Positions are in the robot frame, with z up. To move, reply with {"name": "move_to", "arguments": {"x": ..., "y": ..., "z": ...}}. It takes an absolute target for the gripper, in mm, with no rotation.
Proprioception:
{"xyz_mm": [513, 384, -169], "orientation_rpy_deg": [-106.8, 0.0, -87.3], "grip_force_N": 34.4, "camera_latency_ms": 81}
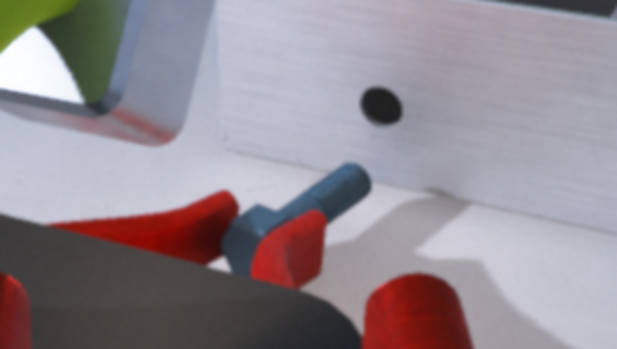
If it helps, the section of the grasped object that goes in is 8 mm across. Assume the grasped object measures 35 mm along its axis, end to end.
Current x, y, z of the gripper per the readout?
[513, 384, -169]
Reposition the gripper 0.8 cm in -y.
{"name": "move_to", "arguments": {"x": 513, "y": 376, "z": -169}}
